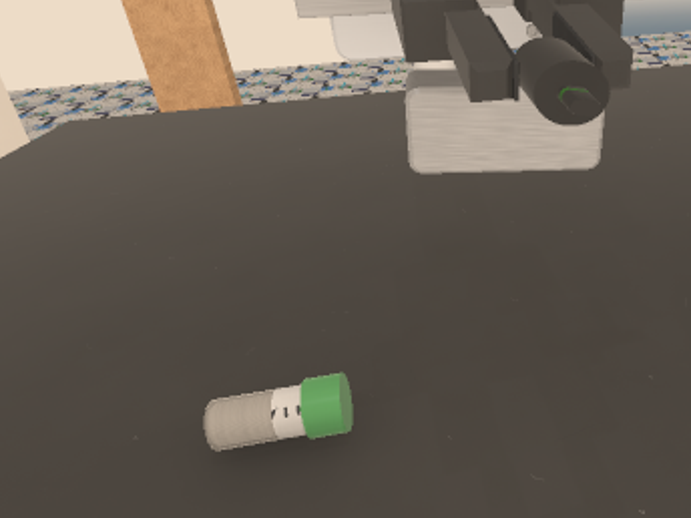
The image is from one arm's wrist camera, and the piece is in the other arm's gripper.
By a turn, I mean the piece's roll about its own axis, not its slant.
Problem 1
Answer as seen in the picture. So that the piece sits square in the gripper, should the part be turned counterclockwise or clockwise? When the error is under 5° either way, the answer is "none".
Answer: counterclockwise
